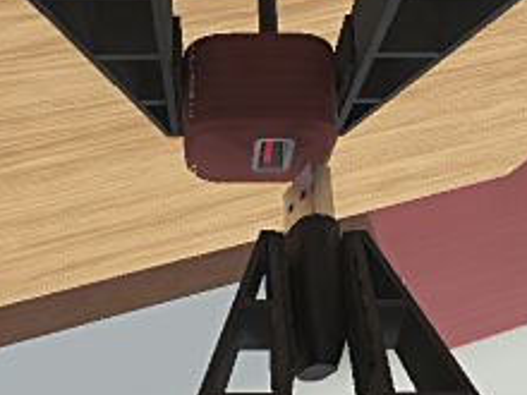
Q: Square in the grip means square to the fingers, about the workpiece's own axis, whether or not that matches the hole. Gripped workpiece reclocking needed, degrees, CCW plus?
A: +21°

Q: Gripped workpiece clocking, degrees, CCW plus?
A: -21°

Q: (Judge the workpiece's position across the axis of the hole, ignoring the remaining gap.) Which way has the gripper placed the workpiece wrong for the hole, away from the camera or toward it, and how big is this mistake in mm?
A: Away from the camera, 3.0 mm.

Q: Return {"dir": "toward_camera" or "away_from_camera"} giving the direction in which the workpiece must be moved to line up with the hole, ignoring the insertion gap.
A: {"dir": "toward_camera"}

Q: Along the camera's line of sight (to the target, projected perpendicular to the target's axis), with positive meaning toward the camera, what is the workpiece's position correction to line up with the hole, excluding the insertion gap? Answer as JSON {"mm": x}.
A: {"mm": 3.0}

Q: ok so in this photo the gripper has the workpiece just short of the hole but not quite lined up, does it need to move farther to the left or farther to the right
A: farther to the left

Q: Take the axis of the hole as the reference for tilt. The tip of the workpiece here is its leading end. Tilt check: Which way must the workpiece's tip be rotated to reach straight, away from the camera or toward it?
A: The tip must be rotated 13° toward the camera.

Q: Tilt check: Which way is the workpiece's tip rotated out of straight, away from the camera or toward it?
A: The tip is rotated 13° away from the camera.

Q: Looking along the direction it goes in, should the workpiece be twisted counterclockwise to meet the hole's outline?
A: Yes.

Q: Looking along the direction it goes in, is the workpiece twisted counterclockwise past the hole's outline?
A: No.
